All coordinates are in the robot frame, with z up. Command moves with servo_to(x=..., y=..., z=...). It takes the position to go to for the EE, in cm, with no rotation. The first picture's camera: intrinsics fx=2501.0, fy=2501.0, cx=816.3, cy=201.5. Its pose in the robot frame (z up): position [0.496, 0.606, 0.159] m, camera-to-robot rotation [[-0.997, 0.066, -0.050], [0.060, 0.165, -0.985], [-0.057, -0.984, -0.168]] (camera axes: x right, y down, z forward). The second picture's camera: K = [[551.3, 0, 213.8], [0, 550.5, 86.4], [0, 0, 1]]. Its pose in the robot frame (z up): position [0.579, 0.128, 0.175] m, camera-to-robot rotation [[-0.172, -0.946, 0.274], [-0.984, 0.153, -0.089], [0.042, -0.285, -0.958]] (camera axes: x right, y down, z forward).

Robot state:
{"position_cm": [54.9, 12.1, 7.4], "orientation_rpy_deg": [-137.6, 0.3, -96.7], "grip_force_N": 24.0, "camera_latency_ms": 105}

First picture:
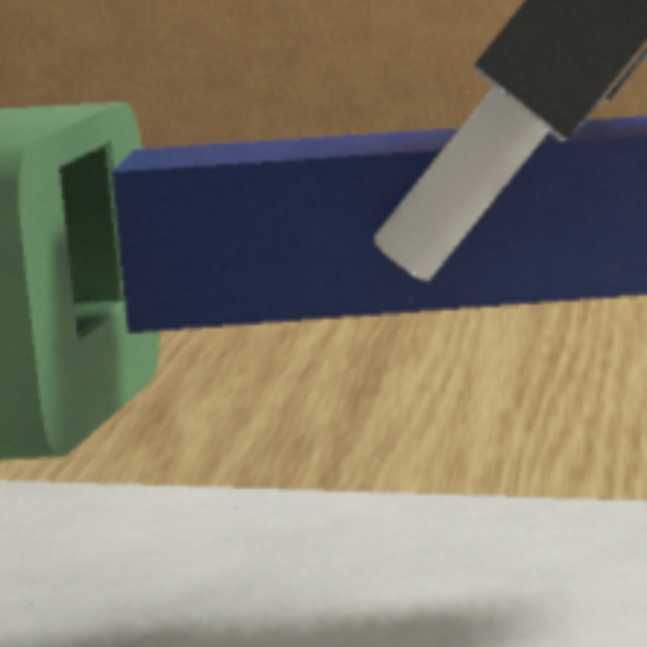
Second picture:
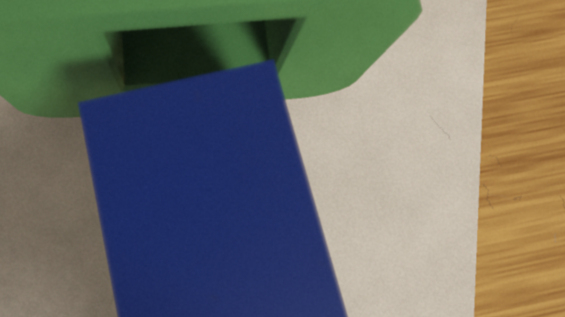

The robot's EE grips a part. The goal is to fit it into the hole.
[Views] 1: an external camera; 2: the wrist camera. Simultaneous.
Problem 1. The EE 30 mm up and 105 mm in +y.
servo_to(x=54.9, y=22.6, z=10.4)
